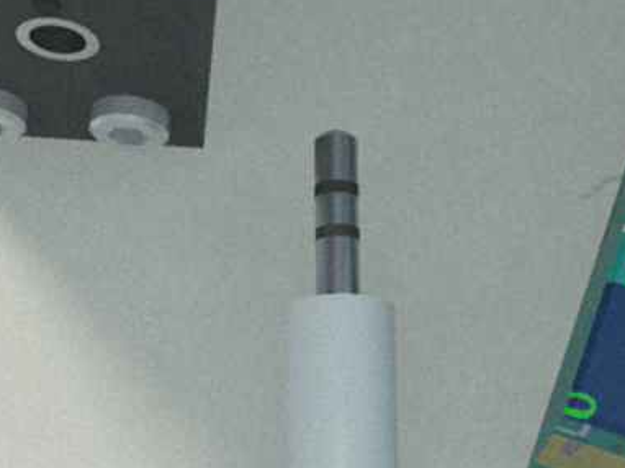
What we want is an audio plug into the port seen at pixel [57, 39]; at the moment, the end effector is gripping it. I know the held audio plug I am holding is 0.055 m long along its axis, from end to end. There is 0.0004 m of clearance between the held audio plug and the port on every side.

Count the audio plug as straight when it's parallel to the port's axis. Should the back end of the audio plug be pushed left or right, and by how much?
Left, 5°
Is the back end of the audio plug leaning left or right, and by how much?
Right, 5°
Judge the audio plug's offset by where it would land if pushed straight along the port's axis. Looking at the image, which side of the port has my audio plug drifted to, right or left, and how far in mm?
Right, 21.6 mm
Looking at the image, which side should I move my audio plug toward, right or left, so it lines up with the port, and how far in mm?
Left, 21.6 mm
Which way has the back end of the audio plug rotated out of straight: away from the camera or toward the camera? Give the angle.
Away from the camera, 4°
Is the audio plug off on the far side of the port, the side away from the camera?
Yes
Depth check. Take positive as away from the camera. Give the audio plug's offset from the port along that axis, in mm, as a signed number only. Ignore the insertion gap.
+7.9
